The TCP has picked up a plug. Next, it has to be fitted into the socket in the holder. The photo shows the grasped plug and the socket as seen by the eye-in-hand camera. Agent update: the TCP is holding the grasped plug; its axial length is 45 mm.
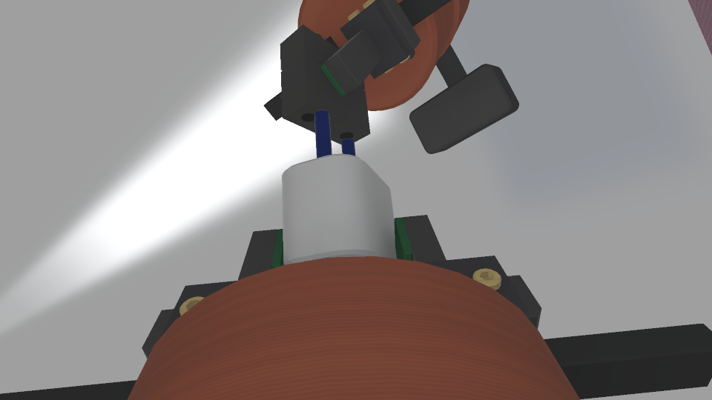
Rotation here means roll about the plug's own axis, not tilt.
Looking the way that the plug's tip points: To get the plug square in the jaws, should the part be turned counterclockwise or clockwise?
clockwise
